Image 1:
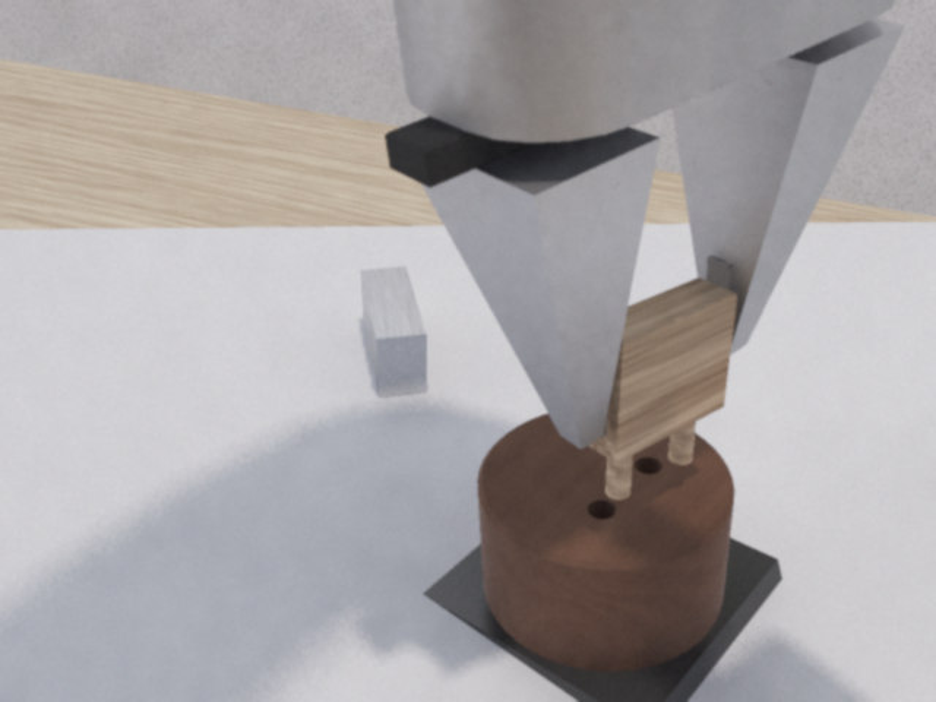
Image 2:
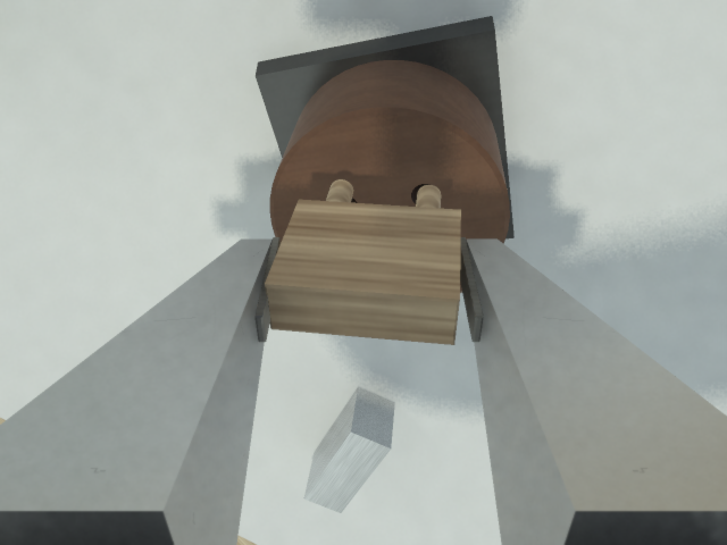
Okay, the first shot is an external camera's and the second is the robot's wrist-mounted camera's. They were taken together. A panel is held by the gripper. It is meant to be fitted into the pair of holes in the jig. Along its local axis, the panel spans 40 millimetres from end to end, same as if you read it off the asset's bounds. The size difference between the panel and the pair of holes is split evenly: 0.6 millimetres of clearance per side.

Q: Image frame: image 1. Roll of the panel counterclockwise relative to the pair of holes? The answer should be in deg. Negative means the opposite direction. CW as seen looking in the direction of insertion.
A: -12
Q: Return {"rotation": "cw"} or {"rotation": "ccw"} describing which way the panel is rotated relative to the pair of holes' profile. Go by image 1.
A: {"rotation": "cw"}
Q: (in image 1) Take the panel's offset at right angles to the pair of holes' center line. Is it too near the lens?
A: Yes
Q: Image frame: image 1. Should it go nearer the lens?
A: No
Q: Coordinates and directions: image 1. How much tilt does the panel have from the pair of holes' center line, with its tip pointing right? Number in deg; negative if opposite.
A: -1
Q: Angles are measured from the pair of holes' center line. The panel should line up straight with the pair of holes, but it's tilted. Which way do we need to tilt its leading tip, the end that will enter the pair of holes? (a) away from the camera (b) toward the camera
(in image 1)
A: a
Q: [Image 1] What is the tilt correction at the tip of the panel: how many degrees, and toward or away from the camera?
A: 3° away from the camera
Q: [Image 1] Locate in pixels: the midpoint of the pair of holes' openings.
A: [625, 487]
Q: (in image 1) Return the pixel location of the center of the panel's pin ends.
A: [649, 476]
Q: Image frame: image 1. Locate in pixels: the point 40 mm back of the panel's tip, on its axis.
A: [662, 308]
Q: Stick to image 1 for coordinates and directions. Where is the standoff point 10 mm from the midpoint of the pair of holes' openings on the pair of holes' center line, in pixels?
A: [627, 451]
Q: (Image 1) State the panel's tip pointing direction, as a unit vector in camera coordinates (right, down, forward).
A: [0.03, 0.87, 0.49]
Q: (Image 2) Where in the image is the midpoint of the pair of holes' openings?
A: [384, 201]
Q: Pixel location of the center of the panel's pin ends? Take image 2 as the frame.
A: [385, 190]
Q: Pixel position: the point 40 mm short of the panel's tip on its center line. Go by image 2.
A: [360, 316]
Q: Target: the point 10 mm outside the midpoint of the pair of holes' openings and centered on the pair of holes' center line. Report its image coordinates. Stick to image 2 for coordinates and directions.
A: [382, 225]
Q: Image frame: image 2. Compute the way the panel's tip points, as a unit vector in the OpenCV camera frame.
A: [0.12, -0.61, 0.78]
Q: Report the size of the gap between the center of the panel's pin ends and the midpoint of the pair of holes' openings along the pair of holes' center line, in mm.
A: 7.6 mm
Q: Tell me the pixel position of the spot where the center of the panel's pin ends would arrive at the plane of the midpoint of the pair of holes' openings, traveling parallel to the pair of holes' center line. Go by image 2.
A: [387, 173]
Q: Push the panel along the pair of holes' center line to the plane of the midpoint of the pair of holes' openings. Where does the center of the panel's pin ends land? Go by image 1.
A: [648, 504]
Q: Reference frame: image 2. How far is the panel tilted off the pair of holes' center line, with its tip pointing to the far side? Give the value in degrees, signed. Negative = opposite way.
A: -1
